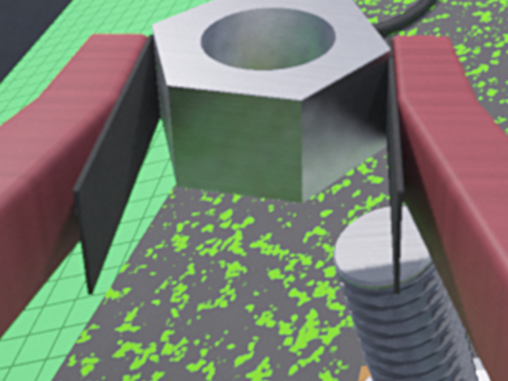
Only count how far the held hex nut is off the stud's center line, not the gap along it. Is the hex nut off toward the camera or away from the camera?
toward the camera

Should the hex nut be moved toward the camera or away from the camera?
away from the camera

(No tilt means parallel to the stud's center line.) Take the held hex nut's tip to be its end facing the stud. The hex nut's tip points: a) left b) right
a

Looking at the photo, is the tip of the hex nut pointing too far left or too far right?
It's pointing too far left.

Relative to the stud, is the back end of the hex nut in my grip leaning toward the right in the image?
Yes

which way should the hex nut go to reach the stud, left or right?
right

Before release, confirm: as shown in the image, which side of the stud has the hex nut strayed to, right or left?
Left
